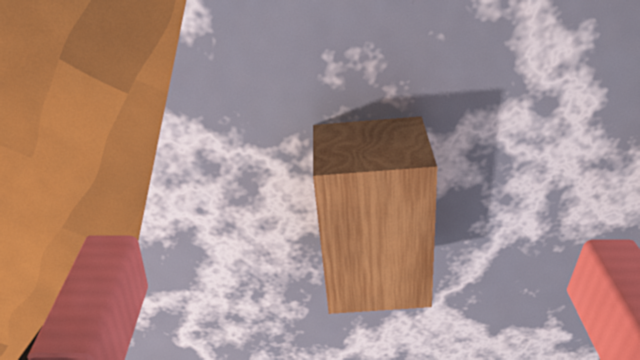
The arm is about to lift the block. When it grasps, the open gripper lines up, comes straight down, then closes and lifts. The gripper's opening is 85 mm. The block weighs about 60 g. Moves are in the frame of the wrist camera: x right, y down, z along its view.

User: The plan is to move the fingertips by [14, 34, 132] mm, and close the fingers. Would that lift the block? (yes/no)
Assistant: no

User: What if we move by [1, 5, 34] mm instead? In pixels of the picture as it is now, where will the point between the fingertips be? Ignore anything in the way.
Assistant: [353, 262]

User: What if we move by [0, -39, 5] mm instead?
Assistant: [358, 69]

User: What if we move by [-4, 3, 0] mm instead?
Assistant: [338, 281]
